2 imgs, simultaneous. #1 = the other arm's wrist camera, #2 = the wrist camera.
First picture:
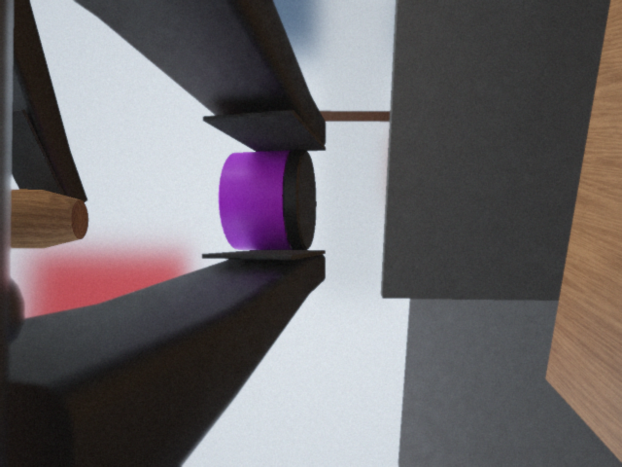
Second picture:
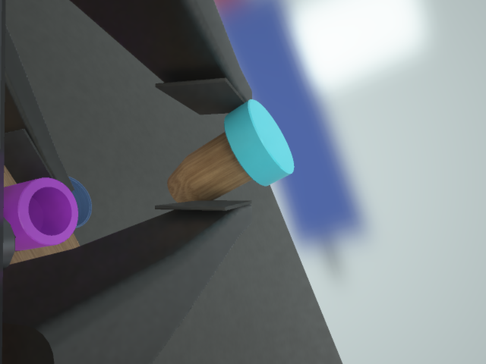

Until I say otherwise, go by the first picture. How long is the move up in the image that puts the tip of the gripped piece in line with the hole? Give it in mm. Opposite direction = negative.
5.9
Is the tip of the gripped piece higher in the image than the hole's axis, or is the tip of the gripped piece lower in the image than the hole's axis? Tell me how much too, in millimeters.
5.9 mm lower
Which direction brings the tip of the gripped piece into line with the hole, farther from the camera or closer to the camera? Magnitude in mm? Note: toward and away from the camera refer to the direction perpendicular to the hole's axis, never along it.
4.7 mm closer
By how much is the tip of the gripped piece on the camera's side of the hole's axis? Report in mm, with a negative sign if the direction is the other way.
-4.7
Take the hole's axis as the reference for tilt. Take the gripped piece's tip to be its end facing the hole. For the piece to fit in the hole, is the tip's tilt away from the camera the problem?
Yes
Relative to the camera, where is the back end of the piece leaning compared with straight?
Toward the camera
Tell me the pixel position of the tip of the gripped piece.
(80, 219)
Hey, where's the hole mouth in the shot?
(237, 201)
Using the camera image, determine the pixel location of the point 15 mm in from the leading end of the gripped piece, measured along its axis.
(38, 219)
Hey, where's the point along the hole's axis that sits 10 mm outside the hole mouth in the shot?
(210, 201)
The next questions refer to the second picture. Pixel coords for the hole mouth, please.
(51, 210)
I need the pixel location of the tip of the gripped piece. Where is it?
(179, 190)
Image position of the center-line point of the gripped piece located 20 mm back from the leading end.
(214, 170)
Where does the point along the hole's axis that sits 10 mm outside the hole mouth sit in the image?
(68, 207)
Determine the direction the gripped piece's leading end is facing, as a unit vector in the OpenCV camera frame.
[-0.81, 0.44, 0.39]
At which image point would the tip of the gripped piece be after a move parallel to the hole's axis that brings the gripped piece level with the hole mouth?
(64, 213)
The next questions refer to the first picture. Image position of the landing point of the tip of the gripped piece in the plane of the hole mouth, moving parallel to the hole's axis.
(242, 218)
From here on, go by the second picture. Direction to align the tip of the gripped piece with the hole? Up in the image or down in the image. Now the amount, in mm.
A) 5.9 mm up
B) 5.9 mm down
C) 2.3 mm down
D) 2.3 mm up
D
